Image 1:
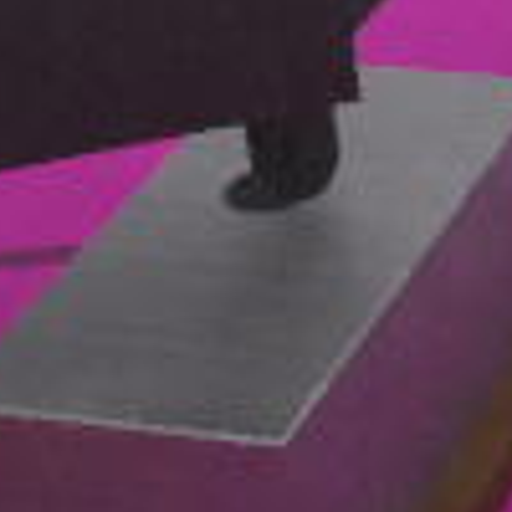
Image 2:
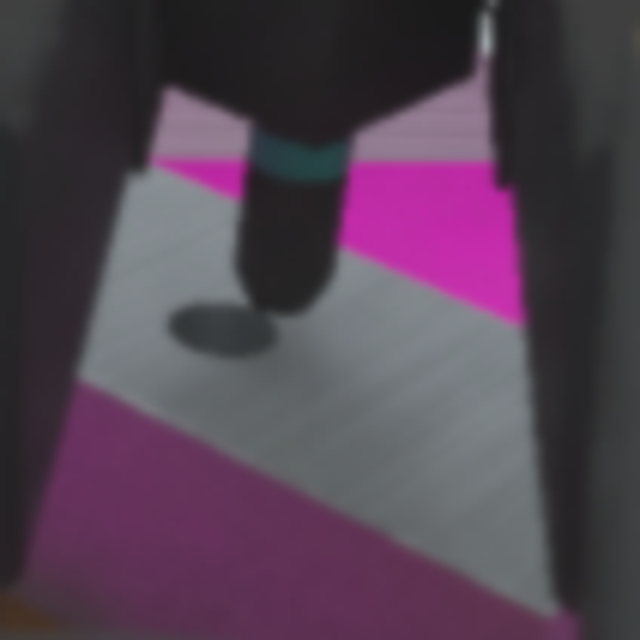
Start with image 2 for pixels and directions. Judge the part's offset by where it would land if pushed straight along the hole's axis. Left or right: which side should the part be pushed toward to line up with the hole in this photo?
left
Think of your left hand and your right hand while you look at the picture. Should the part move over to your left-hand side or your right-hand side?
It should move over to the left-hand side.
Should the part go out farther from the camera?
No
